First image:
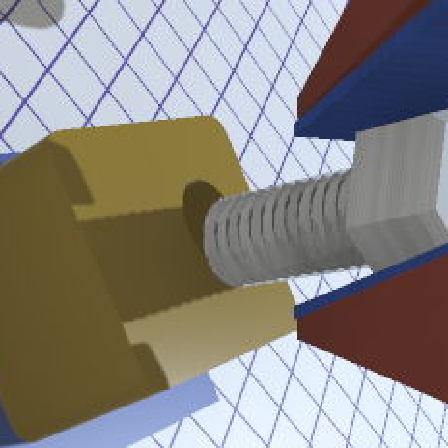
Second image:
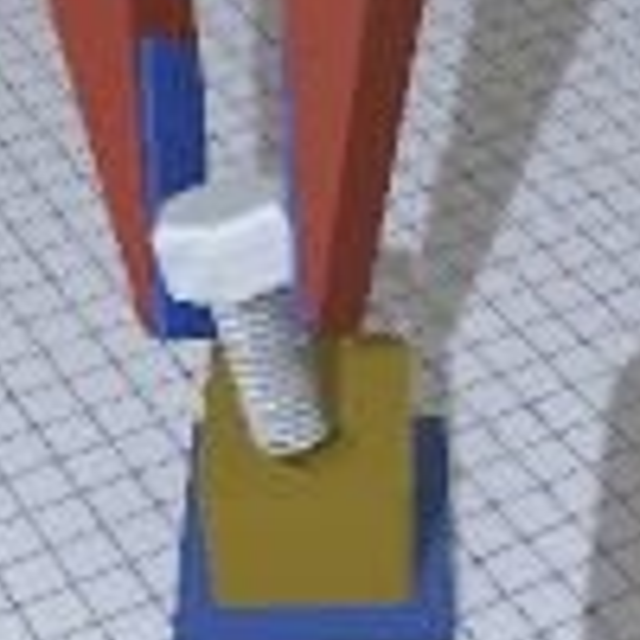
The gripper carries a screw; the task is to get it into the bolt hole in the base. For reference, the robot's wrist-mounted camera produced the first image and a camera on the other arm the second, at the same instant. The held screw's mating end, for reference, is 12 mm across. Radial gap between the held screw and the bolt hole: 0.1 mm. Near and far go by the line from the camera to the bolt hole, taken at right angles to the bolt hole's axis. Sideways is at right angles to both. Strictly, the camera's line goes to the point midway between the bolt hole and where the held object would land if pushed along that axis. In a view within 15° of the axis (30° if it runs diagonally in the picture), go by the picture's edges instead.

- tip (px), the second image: (292, 433)
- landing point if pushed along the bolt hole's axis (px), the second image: (293, 442)
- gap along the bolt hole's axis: 1.7 mm
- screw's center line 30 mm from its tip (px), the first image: (426, 204)
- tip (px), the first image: (232, 242)
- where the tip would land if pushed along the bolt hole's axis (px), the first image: (222, 247)
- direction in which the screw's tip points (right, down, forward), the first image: [-0.71, 0.00, 0.71]
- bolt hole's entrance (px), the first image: (213, 223)
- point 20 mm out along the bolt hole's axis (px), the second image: (305, 336)
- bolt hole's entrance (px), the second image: (315, 442)
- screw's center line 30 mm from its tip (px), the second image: (234, 249)
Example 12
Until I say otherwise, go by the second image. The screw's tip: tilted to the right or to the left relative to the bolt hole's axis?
right
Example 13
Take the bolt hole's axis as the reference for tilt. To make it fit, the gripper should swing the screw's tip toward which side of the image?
Left
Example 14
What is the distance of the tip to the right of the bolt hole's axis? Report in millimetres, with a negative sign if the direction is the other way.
-3.3
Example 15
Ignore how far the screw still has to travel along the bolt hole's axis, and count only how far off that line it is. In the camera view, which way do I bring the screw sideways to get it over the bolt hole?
To the right
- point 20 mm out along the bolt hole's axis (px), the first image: (340, 160)
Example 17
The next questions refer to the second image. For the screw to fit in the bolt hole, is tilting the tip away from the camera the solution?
Yes
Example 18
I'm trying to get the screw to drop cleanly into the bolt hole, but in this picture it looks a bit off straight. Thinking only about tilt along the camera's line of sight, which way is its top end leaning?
Away from the camera
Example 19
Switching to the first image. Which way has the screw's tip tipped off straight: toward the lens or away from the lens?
Away from the lens, by 13°.
